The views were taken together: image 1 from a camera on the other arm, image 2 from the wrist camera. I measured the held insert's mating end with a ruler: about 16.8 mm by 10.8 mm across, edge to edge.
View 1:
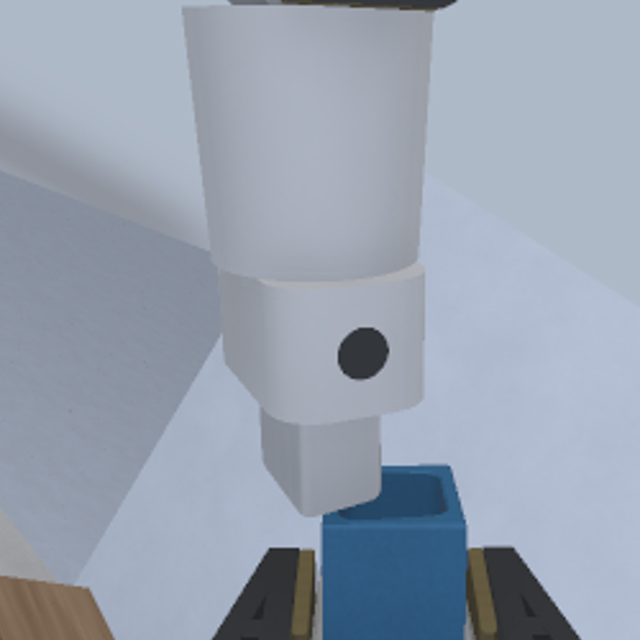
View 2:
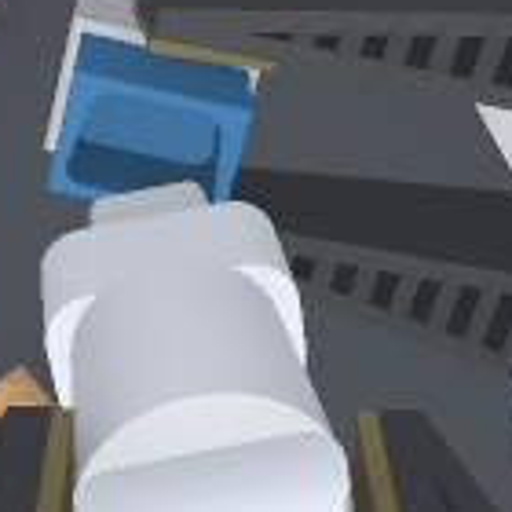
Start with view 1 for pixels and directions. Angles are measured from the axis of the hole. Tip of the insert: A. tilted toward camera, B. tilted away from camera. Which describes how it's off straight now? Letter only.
B

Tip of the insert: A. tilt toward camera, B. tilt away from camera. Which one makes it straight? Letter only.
A

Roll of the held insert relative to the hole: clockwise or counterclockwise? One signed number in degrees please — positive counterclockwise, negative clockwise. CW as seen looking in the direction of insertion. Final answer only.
22

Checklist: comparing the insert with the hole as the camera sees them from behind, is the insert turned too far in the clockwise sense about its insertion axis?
No

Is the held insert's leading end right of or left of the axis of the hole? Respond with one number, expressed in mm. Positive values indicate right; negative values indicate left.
-8.7

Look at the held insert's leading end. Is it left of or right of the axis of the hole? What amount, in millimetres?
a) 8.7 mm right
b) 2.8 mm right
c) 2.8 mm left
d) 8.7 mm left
d

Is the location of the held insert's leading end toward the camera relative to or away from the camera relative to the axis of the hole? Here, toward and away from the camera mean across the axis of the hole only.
toward

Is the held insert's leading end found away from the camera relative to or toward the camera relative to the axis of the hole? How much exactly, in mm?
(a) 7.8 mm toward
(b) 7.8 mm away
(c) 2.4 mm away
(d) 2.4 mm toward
d

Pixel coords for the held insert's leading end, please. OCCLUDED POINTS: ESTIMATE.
[321, 482]

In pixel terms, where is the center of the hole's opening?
[391, 492]

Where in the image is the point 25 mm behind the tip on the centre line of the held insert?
[316, 283]

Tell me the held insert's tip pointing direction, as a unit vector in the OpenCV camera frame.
[0.00, 0.92, 0.38]

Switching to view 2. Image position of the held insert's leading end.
[151, 224]

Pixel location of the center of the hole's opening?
[148, 152]

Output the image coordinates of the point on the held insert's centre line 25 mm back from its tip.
[174, 333]

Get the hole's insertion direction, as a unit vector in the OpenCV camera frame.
[0.01, -0.43, 0.90]

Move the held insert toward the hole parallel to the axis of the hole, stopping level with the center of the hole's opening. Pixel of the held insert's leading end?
[151, 216]

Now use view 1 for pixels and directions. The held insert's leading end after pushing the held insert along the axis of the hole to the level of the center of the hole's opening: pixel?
[322, 499]

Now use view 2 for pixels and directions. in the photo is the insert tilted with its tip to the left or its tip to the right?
left

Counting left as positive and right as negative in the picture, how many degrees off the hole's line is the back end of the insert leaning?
-8°

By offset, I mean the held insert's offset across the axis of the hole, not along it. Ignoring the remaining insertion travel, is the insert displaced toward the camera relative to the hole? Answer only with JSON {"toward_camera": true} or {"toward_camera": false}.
{"toward_camera": false}

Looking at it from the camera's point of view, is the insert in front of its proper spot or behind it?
behind
